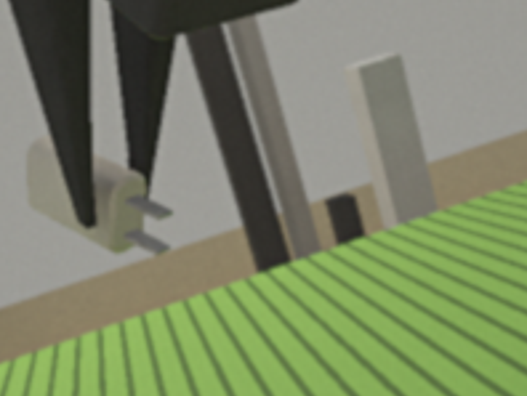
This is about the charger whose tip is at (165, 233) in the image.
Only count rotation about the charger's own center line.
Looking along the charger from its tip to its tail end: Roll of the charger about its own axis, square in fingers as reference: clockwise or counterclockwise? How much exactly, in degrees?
Clockwise, 6°
